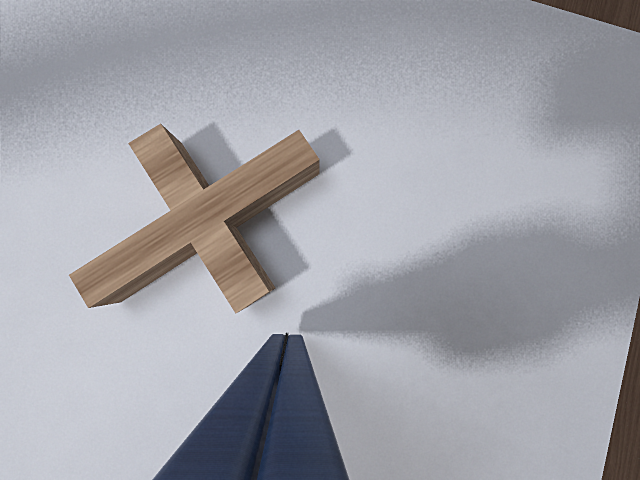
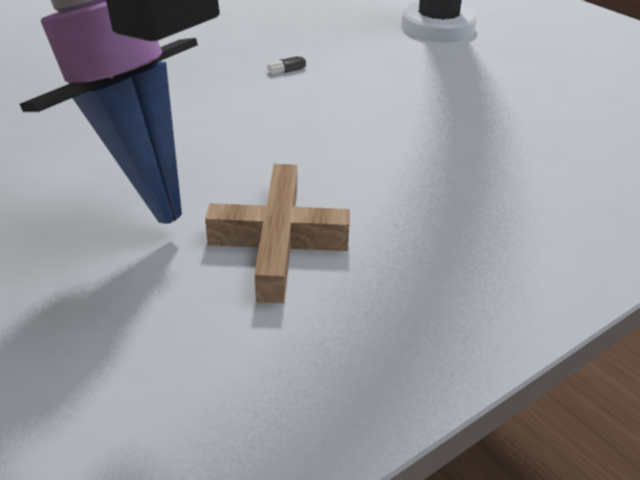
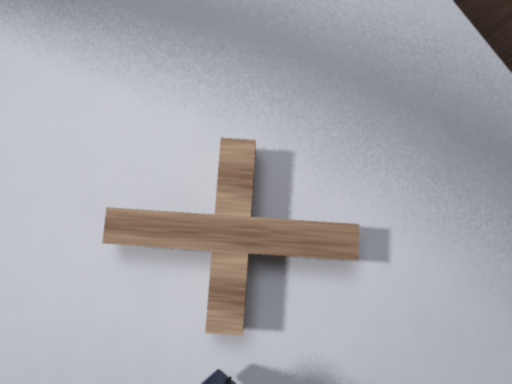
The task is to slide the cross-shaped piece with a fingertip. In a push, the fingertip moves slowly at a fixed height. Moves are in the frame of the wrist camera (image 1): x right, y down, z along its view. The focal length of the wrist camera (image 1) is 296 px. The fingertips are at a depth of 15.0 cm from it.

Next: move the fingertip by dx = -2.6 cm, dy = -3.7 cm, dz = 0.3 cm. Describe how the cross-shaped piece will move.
It slides along with almost no turn.

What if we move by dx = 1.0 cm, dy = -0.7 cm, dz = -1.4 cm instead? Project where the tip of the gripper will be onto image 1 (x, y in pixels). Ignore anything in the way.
[305, 338]

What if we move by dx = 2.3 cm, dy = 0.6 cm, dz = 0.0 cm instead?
[332, 353]

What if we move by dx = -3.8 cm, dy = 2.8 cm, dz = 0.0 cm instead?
[211, 396]

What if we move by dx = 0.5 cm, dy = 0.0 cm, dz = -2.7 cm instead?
[292, 364]
